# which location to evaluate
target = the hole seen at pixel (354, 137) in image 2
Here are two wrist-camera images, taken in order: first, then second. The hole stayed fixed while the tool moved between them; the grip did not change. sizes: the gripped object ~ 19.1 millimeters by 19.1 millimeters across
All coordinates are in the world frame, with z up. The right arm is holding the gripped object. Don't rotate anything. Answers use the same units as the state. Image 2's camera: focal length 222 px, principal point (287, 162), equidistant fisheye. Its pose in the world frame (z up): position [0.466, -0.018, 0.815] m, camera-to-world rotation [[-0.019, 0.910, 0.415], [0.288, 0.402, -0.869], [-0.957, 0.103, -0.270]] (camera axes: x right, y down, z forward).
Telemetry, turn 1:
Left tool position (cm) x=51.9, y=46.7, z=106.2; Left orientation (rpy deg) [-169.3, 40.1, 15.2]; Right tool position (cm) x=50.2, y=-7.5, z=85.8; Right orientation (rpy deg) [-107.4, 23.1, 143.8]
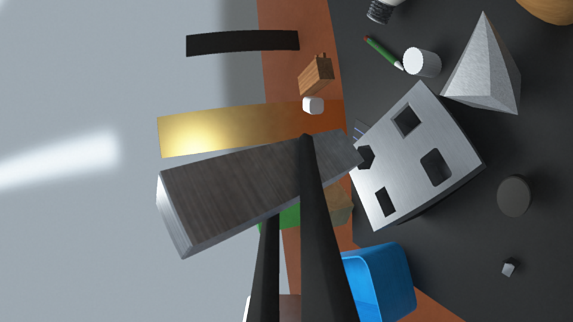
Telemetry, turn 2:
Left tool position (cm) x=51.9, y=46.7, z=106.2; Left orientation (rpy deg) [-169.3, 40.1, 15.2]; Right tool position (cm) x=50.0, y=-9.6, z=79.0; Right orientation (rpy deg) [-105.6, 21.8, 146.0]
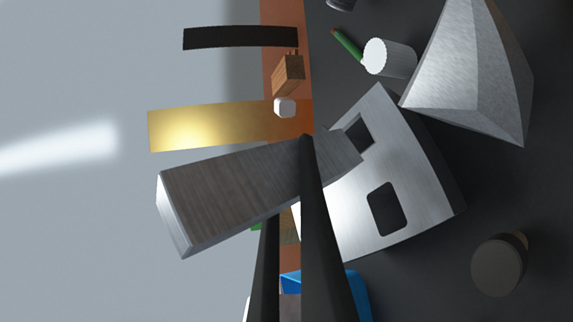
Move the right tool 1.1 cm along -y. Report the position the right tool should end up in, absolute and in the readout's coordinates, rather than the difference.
x=50.0, y=-10.7, z=79.0
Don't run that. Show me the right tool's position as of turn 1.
x=50.2, y=-7.5, z=85.8
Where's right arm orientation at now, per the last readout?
[-105.6, 21.8, 146.0]
